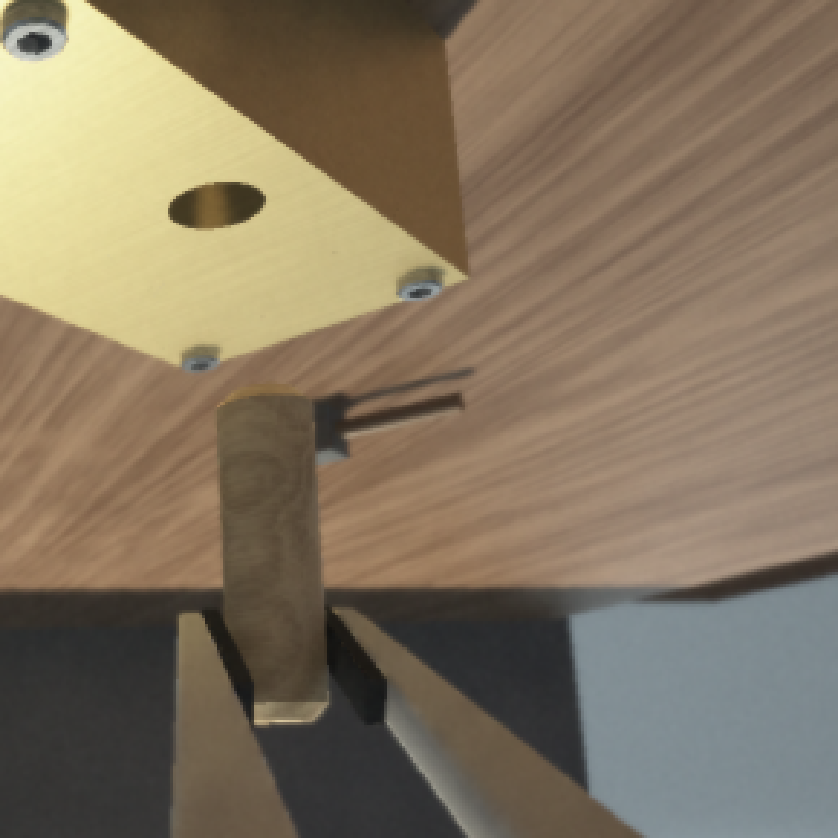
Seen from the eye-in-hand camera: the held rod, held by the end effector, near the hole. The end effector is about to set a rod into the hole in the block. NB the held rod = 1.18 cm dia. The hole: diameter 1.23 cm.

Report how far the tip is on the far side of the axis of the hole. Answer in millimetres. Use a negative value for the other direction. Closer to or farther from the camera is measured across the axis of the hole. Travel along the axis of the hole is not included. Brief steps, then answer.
Tip at (263, 393), hole at (216, 206)
Gap along the axis ≈ 25.1 mm
Pushed straight in, it lands at (247, 200)
Its miss has a component of 1.3 px toward the camera
Scale that way ≈ 3.77 px/mm
Offset = 1.3 / 3.77 = 0.3 mm
So: -0.3
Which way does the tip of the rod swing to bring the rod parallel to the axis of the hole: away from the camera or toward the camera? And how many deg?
Away, 1 deg
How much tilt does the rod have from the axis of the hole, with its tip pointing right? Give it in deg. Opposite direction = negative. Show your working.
Tip at (263, 393)
30 mm back along its center line: (275, 636)
If it were straight, that would be at (282, 635)
The difference has a component of 7.9 px left
At about 8.51 px/mm, that's 7.9 / 8.51 = 0.9 mm
Its back end leans asin(0.9 / 30) = 2° that way, so its tip points right
So: 2
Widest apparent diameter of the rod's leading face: 66 px
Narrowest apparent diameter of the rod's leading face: 20 px
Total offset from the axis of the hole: 3.9 mm
